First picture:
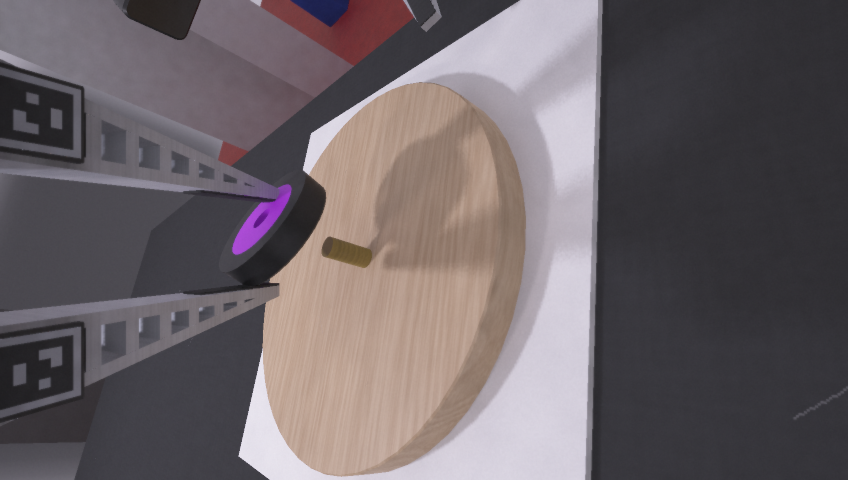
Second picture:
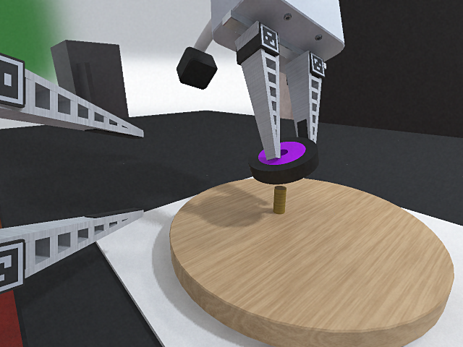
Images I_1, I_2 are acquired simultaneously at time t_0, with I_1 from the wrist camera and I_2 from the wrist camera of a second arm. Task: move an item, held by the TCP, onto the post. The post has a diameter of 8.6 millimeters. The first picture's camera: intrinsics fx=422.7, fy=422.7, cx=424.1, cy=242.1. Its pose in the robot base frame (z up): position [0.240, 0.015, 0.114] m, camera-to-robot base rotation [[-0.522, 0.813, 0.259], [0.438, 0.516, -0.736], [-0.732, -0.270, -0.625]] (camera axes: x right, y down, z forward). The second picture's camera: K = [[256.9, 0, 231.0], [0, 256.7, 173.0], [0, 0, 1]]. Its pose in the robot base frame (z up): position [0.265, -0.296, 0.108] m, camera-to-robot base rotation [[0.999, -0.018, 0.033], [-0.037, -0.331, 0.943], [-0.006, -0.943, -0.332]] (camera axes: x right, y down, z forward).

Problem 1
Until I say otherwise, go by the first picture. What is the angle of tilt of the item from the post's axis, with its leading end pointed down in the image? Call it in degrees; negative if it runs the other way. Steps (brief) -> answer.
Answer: Leading end at [284, 234]
10 mm back along its center line: [262, 219]
If it were straight, that would be at [258, 227]
The difference has a component of 8.7 px up in the image
At about 2.74 px/mm, that's 8.7 / 2.74 = 3.2 mm
Its rear end leans asin(3.2 / 10) = 19° that way, so its leading end points down in the image
So: 19
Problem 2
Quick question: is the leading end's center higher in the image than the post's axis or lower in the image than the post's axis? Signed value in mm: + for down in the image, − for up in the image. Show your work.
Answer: Leading end at [284, 234], post at [327, 246]
Gap along the axis ≈ 17.3 mm
Pushed straight on, it lands at [324, 246]
Its miss has a component of 0.8 px down in the image
Scale that way ≈ 2.49 px/mm
Offset = 0.8 / 2.49 = 0.3 mm
So: 0.3
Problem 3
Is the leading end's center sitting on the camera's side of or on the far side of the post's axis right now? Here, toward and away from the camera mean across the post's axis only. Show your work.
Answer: The first picture: leading end at [284, 234], post at [327, 246]
The second picture: leading end at [284, 165], post at [280, 187]
Let g be the gap along the axis, d the offset away from the first picture's camera, and s the offset downward in the first picture
s ≈ 0.3 mm
In the first picture it looks 16.4 mm out along the axis: 0.89 g + 0.45 d = 16.4
In the second picture it looks 15.4 mm out along the axis: 0.93 g - 0.3 d + 0.24 s = 15.4
Solving: g = 17.2 mm, d = 2.3 mm
So: far side
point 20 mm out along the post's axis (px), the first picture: [280, 232]
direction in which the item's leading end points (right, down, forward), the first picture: [0.62, 0.56, 0.55]
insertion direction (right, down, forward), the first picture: [0.73, 0.27, 0.63]
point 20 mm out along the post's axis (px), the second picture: [282, 161]
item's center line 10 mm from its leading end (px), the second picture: [281, 153]
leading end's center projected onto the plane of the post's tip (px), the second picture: [282, 188]
